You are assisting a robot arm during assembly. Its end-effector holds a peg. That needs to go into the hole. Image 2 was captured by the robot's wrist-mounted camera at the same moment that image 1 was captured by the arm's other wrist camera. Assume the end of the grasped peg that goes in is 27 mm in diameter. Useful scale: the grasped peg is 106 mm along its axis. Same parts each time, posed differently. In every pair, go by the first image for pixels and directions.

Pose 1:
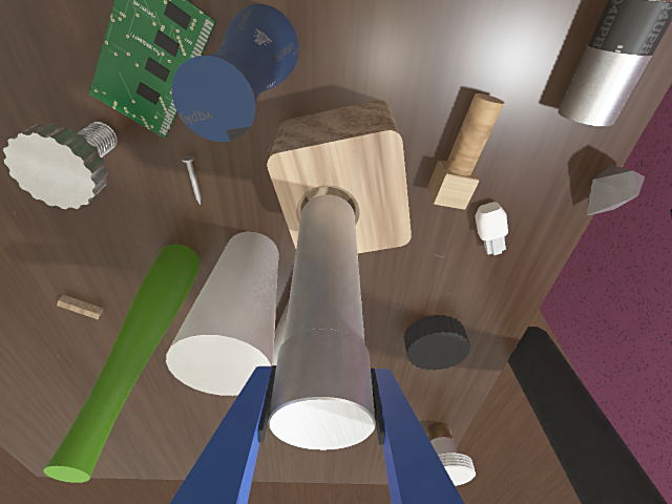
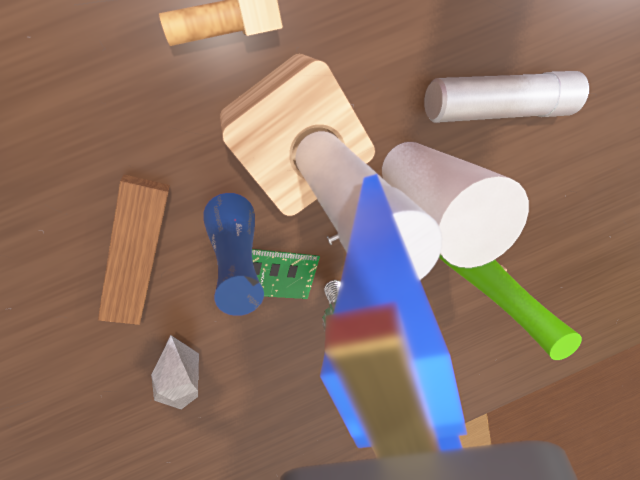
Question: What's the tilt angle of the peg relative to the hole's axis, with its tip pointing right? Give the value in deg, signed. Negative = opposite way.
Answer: 0

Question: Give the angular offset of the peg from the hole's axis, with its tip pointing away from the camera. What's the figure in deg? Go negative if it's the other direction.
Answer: 0

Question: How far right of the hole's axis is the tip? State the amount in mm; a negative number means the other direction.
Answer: 0.0

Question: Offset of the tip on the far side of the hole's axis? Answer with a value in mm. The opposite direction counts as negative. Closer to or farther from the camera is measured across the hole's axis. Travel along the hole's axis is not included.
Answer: 0.0

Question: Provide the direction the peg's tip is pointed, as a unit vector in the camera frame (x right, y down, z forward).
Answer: [0.00, -0.63, 0.78]

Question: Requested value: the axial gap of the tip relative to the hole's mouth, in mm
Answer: 2.5 mm

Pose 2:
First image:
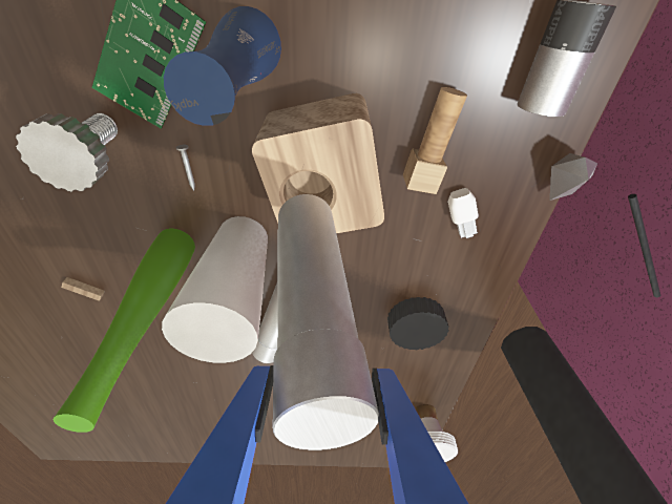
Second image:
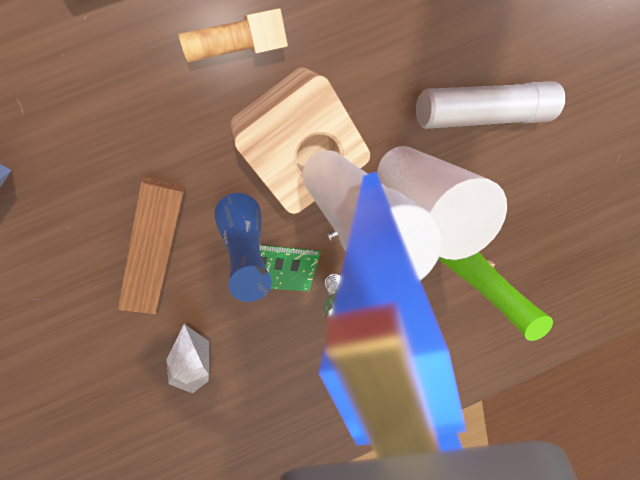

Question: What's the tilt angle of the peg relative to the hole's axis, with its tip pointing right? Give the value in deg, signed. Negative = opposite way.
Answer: -7

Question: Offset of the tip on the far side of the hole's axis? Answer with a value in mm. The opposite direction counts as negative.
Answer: -3.3

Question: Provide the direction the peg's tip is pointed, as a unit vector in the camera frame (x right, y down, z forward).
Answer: [-0.11, -0.63, 0.77]

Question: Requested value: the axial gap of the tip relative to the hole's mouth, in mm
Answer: 26.1 mm

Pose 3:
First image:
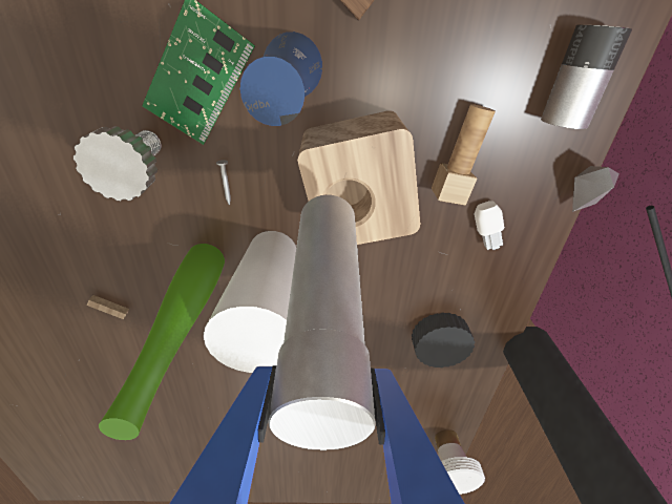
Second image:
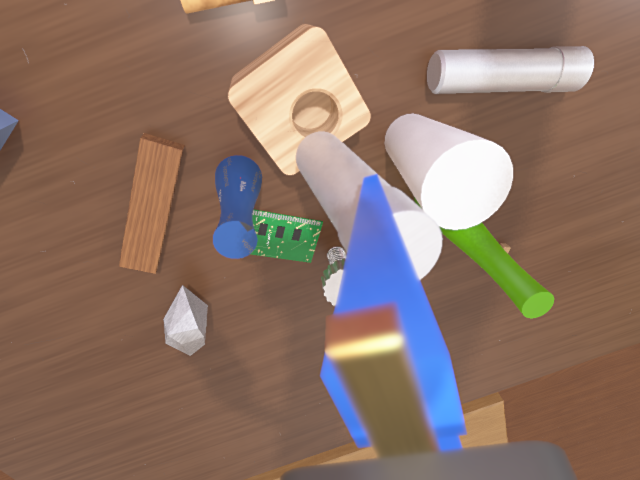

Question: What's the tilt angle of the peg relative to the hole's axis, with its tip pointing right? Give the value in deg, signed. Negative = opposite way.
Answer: 1

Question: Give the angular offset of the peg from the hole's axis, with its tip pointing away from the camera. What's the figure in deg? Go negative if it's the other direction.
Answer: -5

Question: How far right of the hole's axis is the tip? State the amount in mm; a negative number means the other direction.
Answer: -11.2

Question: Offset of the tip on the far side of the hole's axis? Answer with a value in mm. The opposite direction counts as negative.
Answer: -8.0

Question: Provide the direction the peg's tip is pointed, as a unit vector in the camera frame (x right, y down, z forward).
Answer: [0.00, -0.63, 0.78]

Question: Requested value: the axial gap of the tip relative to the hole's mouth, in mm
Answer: 30.2 mm
